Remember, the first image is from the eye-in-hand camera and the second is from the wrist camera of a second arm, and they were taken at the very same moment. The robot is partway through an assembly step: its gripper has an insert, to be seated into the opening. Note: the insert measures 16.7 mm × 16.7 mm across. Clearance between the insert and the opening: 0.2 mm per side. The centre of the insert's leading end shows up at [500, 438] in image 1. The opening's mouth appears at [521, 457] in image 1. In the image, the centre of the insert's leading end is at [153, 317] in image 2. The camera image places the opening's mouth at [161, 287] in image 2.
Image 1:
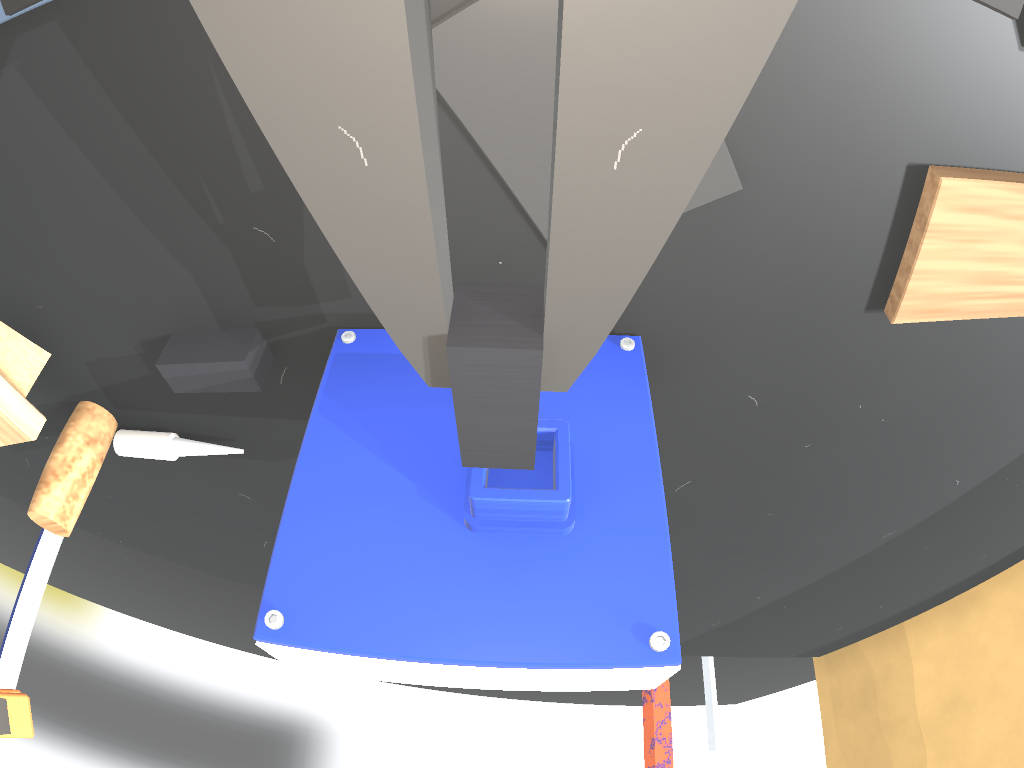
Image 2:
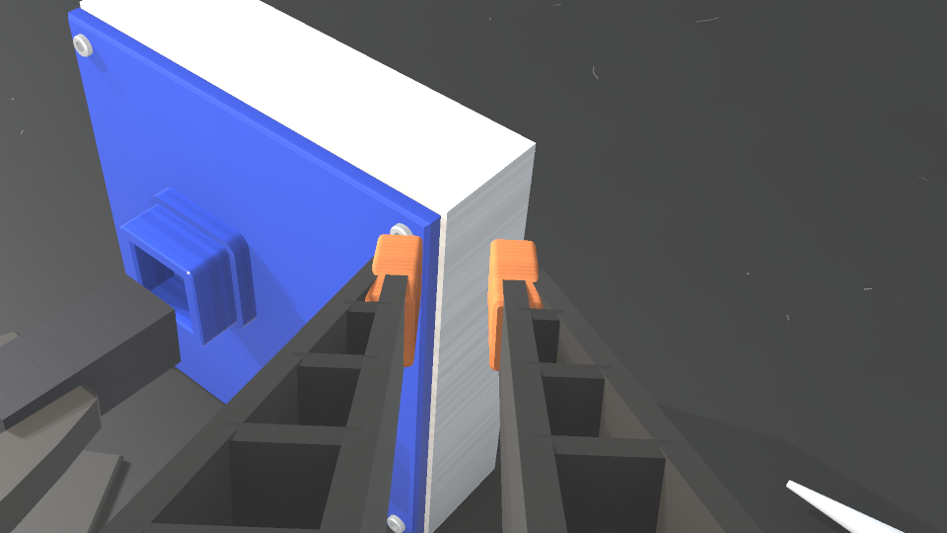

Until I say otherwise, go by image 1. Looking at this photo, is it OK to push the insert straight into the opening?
Not yet. Swing the insert's back end 3° away from the camera, pivoting on its leading end. Move the insert 5.2 mm right and 0.9 mm toward the camera. Then push it straight in.
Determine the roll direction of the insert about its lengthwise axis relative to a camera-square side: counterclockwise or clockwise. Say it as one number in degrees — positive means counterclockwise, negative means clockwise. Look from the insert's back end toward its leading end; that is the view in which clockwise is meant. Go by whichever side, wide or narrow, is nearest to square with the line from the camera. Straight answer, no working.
-4
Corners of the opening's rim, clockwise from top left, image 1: [488, 428], [555, 430], [556, 487], [484, 485]
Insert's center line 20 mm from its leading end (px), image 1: [498, 387]
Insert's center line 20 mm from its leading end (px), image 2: [78, 365]
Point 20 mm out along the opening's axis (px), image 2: [89, 336]
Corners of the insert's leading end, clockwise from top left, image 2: [124, 272], [174, 309], [181, 361], [132, 325]
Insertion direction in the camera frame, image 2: [0.62, -0.52, 0.59]
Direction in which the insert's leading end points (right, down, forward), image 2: [0.61, -0.48, 0.63]
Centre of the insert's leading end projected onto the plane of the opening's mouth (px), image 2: [177, 300]
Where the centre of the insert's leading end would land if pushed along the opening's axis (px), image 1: [500, 454]
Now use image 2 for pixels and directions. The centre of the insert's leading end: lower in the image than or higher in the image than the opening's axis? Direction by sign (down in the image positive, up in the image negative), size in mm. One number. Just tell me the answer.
4.4
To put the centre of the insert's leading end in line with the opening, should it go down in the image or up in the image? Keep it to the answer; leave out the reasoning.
Up
